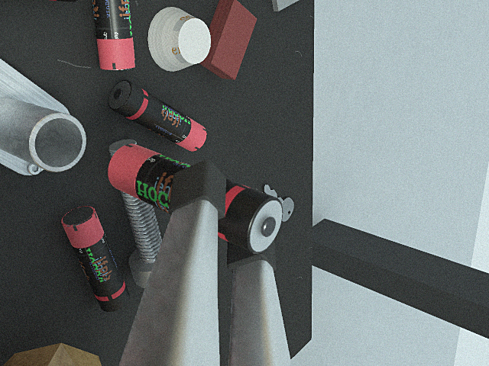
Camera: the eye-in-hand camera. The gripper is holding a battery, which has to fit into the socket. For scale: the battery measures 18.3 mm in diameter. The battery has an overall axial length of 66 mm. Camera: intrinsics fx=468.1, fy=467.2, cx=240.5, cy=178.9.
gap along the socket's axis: 21.9 mm
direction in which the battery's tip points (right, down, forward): [-0.78, -0.29, 0.55]
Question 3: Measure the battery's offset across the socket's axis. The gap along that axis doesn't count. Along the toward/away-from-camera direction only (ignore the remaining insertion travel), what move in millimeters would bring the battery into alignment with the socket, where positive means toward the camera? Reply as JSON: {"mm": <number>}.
{"mm": 16.7}
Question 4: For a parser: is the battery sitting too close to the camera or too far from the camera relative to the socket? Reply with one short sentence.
It is too far from the camera.
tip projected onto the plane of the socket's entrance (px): (95, 155)
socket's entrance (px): (59, 143)
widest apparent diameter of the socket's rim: 50 px
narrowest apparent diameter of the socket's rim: 46 px
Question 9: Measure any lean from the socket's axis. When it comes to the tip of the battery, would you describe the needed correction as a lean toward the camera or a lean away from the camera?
Away
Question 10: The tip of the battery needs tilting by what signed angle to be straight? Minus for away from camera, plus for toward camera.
-5.6°
